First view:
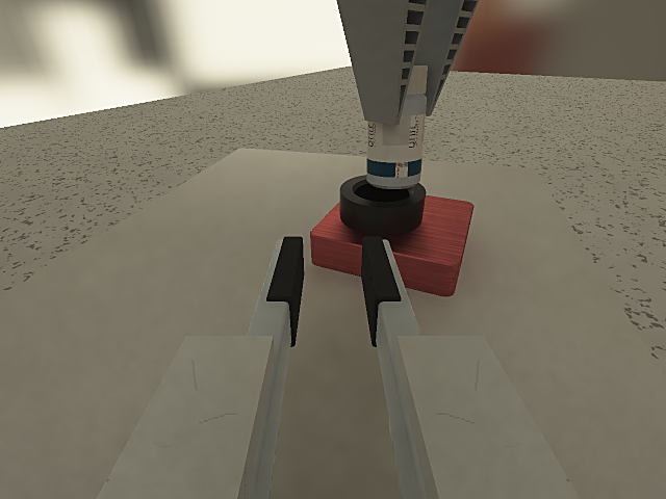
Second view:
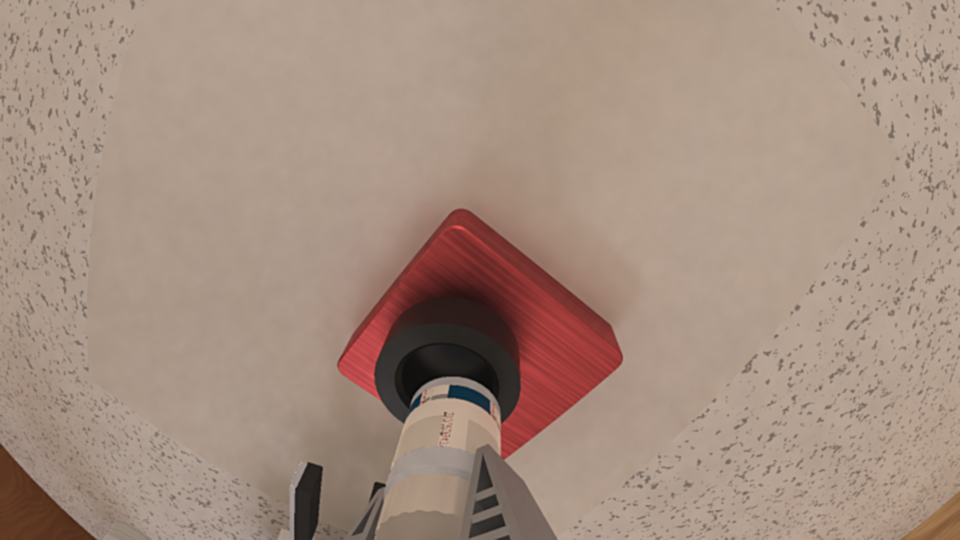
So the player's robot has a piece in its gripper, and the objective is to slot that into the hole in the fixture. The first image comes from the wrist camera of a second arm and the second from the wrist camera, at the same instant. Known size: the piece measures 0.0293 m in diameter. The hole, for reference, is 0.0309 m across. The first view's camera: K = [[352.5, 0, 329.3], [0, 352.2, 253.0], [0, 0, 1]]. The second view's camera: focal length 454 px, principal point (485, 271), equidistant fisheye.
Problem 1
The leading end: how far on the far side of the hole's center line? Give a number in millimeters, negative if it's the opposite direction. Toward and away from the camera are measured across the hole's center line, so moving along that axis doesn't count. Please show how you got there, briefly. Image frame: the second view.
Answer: The second view: leading end at (455, 411), hole at (446, 386)
The first view: leading end at (393, 182), hole at (382, 189)
Let g be the gap along the axis, d the offset away from the second view's camera, and s the offset to the right in the second view
s ≈ 4.3 mm
In the second view it looks 7.7 mm out along the axis: 0.63 g + 0.77 d - 0.02 s = 7.7
In the first view it looks 3.7 mm out along the axis: 0.92 g - 0.37 d + 0.1 s = 3.7
Solving: g = 5.7 mm, d = 5.4 mm
So: 5.4

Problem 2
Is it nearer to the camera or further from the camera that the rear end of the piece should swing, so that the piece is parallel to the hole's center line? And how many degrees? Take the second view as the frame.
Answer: further, 7°
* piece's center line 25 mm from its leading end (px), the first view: (395, 135)
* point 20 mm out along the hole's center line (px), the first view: (384, 154)
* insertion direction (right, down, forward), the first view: [0.02, 0.84, 0.55]
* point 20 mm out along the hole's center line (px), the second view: (438, 428)
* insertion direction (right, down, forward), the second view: [0.04, -0.41, 0.91]
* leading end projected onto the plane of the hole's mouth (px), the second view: (457, 400)
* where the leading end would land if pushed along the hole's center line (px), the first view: (392, 192)

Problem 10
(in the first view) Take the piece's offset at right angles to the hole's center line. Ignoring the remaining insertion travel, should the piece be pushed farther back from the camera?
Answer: Yes.
